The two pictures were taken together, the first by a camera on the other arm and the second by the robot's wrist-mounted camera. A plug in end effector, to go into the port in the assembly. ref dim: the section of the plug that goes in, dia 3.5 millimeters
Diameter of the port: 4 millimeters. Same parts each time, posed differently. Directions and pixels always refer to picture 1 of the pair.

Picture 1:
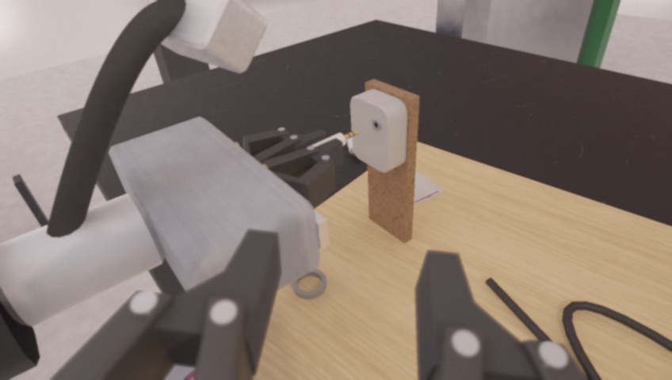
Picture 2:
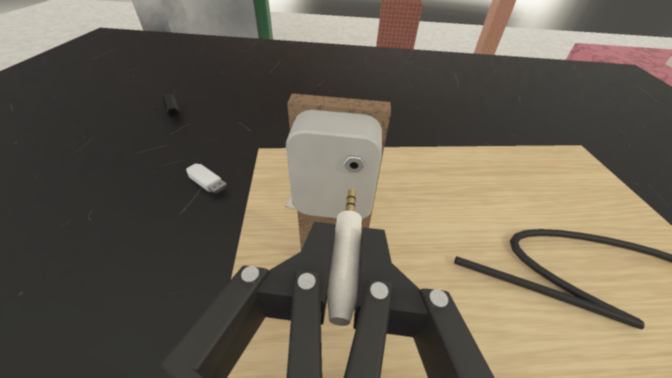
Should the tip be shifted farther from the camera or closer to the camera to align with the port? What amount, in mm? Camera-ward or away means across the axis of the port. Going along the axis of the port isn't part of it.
Farther, 1.0 mm

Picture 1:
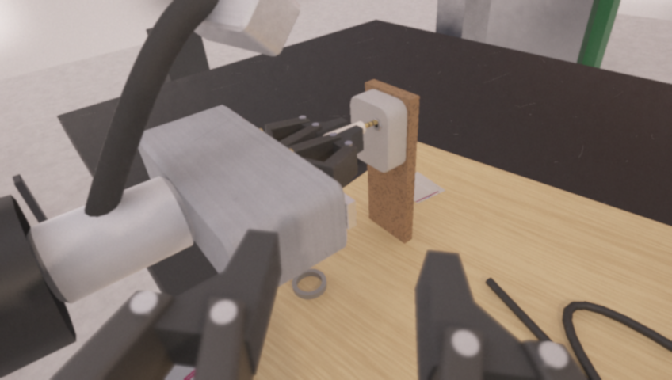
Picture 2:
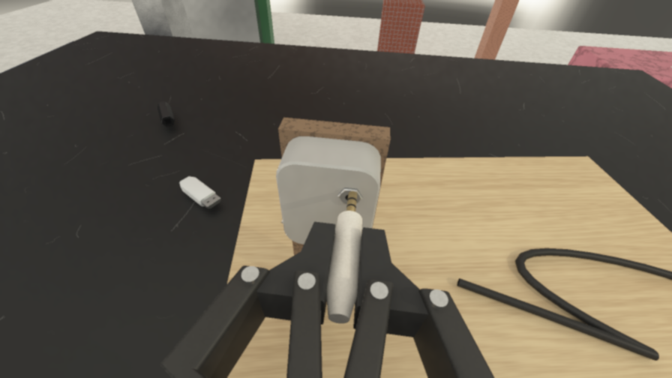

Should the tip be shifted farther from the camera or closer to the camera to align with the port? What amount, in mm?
Farther, 2.5 mm

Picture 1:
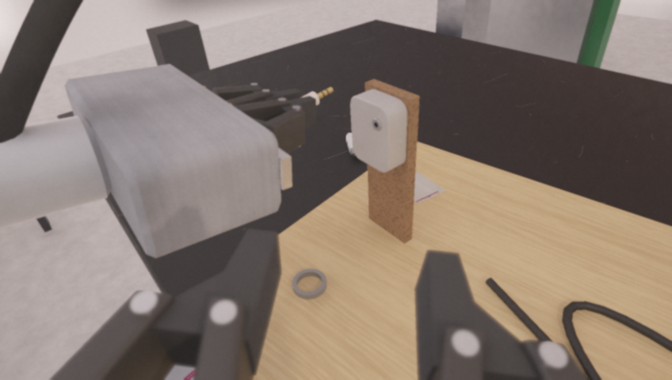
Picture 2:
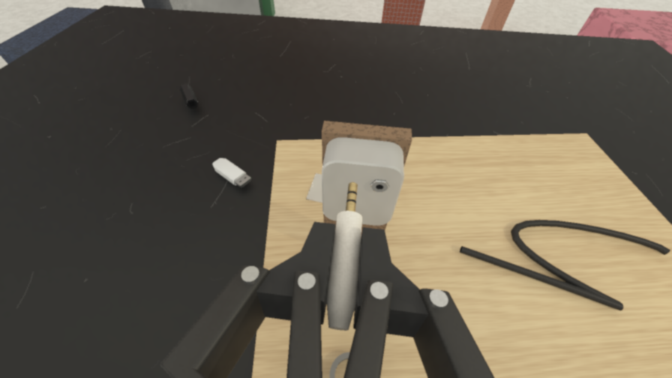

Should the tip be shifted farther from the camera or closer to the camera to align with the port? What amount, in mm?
Farther, 4.0 mm

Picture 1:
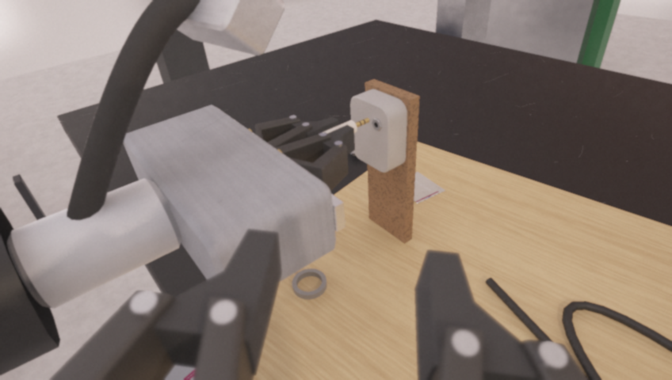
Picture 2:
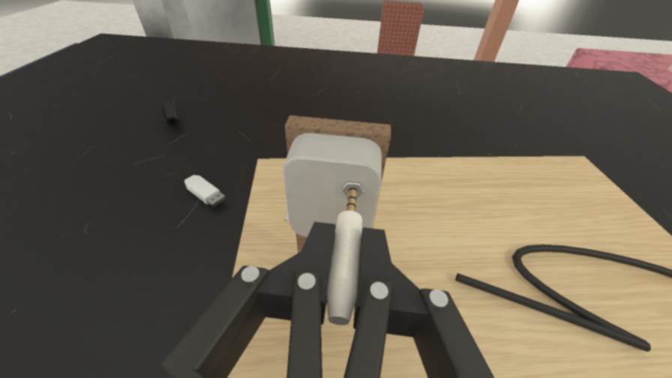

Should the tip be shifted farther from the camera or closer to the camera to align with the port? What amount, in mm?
Farther, 3.7 mm

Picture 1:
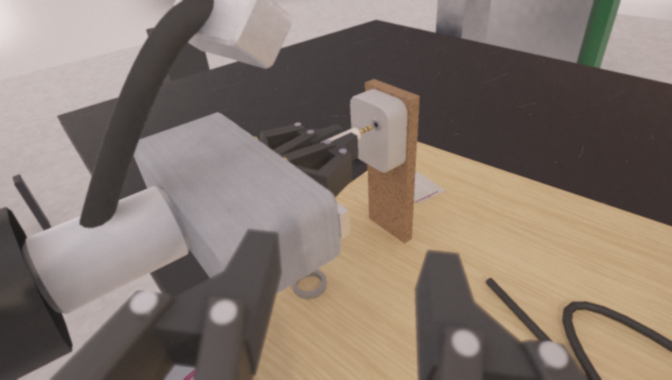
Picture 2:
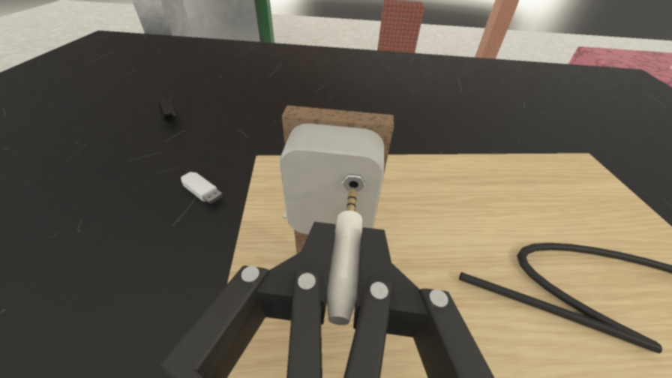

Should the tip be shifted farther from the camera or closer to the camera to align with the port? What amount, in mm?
0.0 mm
